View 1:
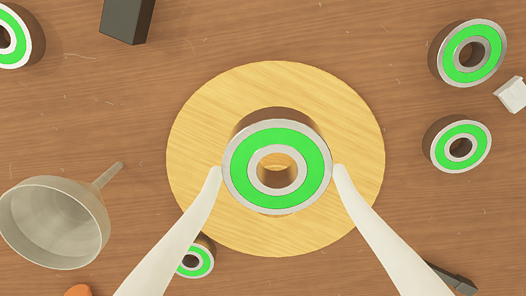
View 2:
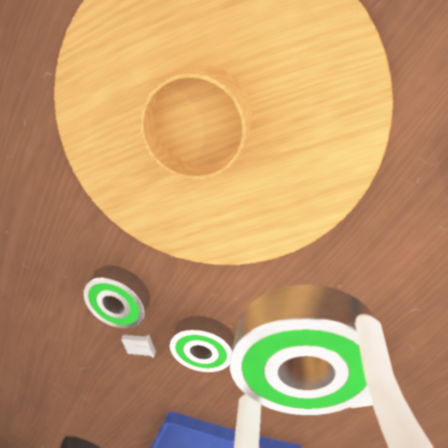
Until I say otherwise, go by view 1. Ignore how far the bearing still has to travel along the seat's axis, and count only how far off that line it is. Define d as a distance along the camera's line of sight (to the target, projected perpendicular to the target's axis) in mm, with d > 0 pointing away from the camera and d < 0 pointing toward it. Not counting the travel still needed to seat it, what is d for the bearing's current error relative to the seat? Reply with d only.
-63.1

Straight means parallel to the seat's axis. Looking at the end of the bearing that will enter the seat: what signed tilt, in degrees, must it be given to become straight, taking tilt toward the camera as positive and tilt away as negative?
-4°
